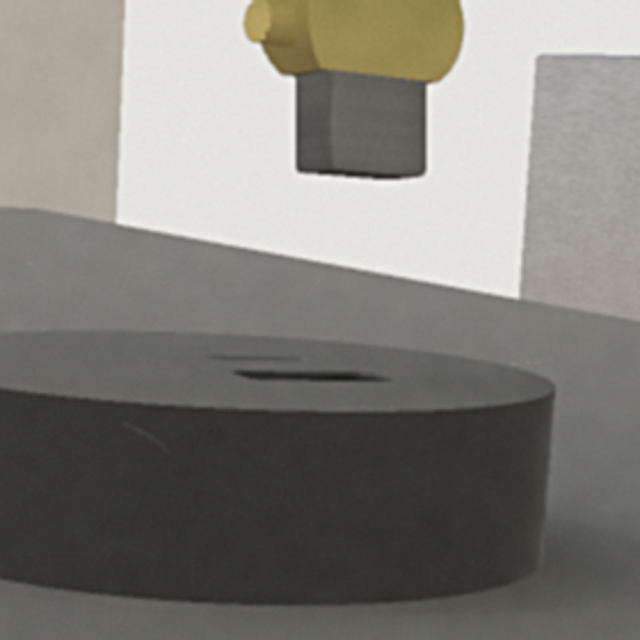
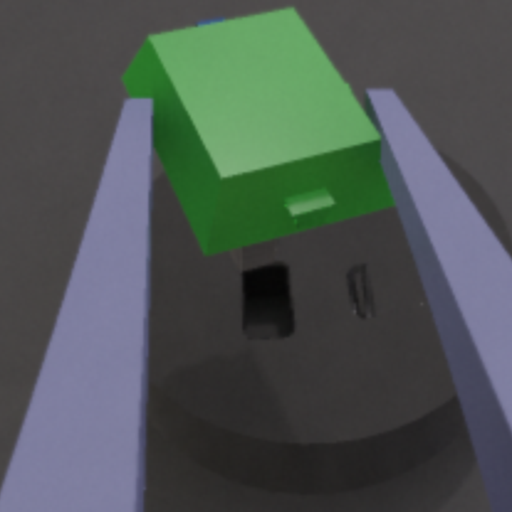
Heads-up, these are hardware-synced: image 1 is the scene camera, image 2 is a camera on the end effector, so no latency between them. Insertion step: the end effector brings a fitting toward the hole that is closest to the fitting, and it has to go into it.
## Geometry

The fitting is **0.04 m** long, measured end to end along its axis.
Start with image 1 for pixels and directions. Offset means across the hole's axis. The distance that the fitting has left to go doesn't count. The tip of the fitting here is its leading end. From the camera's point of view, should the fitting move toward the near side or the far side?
Toward the far side.
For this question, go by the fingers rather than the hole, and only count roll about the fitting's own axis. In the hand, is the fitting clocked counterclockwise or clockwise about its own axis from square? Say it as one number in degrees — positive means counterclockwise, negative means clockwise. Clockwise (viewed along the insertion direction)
19
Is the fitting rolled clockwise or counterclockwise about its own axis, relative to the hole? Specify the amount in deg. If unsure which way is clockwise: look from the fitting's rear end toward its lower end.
Counterclockwise, 18°
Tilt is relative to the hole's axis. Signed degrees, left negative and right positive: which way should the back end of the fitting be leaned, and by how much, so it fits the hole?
+3°
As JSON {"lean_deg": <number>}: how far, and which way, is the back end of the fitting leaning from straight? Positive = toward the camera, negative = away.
{"lean_deg": -8}
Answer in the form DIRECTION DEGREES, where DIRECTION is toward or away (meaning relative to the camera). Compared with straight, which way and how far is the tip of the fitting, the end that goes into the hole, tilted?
toward 8
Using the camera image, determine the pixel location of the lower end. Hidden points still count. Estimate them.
[361, 175]
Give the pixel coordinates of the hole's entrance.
[311, 376]
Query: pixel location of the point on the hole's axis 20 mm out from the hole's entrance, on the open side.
[320, 226]
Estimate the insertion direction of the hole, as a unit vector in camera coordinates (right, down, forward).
[-0.05, 0.98, 0.18]
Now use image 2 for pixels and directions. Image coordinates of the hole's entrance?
[266, 299]
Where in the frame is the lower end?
[240, 236]
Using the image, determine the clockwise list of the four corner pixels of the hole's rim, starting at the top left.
[241, 265], [286, 261], [293, 334], [246, 339]
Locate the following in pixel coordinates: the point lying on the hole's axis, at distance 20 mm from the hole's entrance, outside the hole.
[263, 242]
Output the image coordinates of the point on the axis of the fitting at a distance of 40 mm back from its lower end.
[260, 86]
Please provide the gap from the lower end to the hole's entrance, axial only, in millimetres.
27.0 mm
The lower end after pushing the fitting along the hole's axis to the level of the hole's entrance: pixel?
[246, 314]
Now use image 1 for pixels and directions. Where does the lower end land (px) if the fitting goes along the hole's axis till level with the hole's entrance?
[349, 380]
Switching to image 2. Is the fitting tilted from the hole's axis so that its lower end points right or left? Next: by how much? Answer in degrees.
Left, 8°
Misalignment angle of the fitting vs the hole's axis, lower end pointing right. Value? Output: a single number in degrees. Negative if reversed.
-8
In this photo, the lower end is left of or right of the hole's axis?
Left
